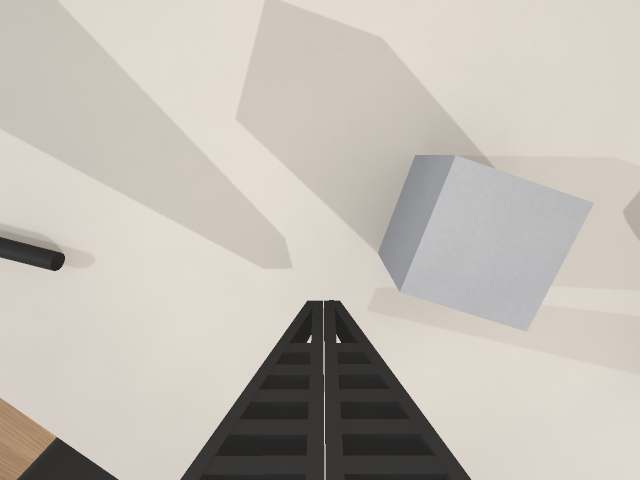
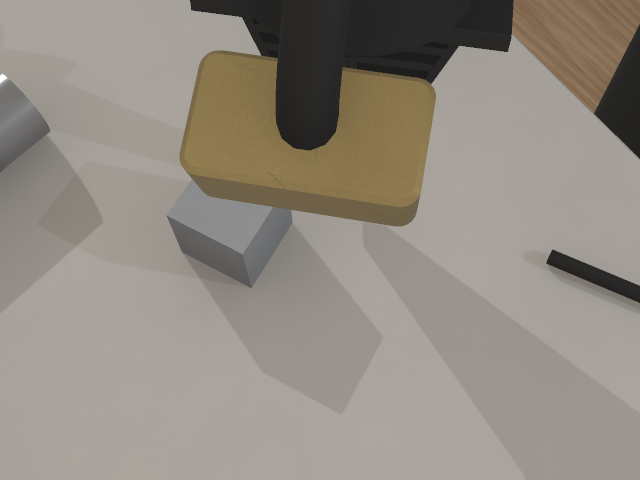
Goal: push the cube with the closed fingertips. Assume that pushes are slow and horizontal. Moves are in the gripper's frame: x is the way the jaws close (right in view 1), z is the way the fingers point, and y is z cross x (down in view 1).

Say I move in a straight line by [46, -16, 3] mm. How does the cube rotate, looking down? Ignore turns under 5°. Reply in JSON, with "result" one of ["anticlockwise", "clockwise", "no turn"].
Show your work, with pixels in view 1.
The push goes from [323, 311] to [491, 256].
In view 1, it goes mostly right.
The center of mass is at [464, 233]. Projected to the push's height, it's at [458, 229].
The push's line passes below the center of mass.
Pushing right, below the center of mass, turns it counterclockwise.
Answer: {"result": "anticlockwise"}
